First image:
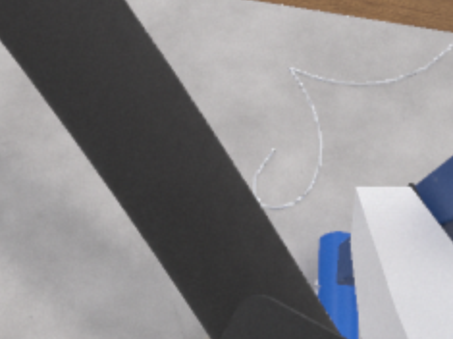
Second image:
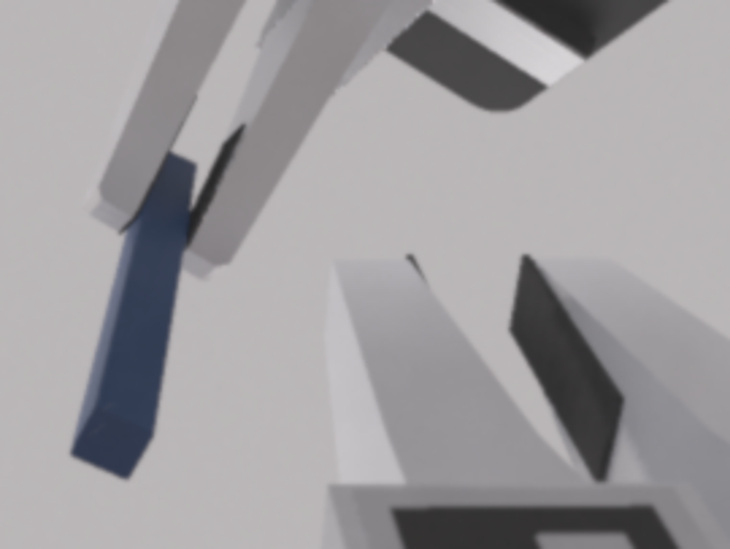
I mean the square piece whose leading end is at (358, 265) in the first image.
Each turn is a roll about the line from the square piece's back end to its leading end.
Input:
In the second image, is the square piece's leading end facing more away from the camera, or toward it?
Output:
Toward

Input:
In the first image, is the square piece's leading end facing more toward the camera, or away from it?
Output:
Away

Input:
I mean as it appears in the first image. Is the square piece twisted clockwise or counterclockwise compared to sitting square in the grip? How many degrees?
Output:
Clockwise, 6 degrees

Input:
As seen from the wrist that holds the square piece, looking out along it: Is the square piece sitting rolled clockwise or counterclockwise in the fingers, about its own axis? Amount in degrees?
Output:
Clockwise, 6 degrees

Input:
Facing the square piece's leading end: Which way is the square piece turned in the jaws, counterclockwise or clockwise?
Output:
Counterclockwise
